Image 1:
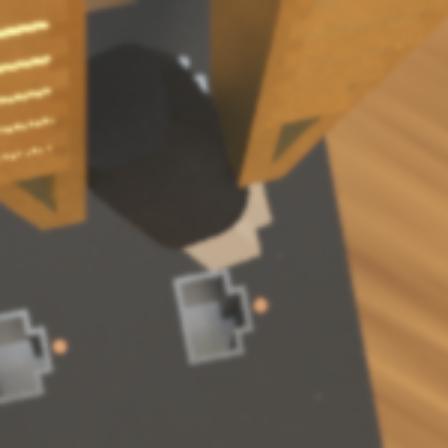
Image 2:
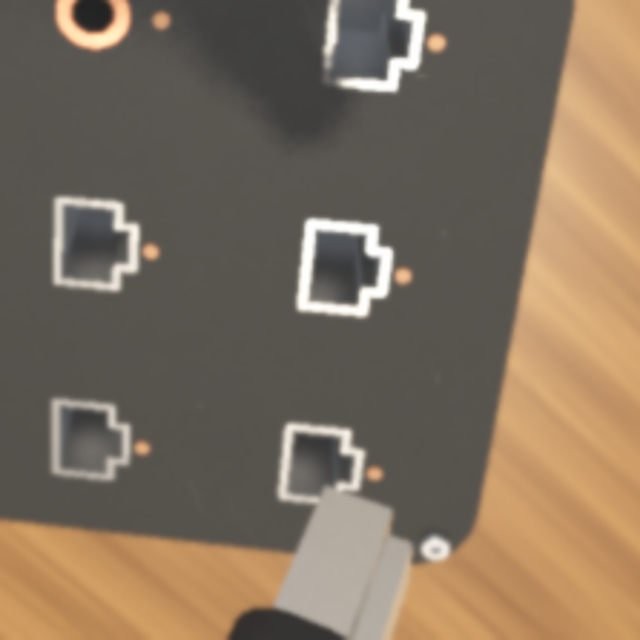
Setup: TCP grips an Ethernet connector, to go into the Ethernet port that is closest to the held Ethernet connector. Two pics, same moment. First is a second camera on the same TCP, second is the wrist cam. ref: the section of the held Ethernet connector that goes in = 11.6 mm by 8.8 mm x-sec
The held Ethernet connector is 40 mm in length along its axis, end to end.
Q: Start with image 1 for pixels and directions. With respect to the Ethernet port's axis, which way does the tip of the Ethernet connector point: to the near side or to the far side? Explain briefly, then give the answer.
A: Tip at (226, 218)
30 mm back along its center line: (149, 141)
If it were straight, that would be at (245, 110)
The difference has a component of 40.3 px to the near side
At about 9.95 px/mm, that's 40.3 / 9.95 = 4.1 mm
Its rear end leans asin(4.1 / 30) = 8° that way, so its tip points to the far side
=> Far side
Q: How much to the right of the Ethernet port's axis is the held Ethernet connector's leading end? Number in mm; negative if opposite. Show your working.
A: Tip at (226, 218), Ethernet port at (208, 316)
Gap along the axis ≈ 43.4 mm
Pushed straight in, it lands at (208, 315)
Its miss has a component of 0.2 px left
Scale that way ≈ 6.05 px/mm
Offset = 0.2 / 6.05 = 0.0 mm
=> 0.0
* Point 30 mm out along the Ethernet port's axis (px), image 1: (219, 255)
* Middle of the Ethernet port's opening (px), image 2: (337, 268)
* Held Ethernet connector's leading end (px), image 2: (355, 540)
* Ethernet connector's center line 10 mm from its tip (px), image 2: (323, 625)
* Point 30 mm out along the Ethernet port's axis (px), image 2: (348, 437)
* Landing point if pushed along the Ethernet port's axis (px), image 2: (337, 267)
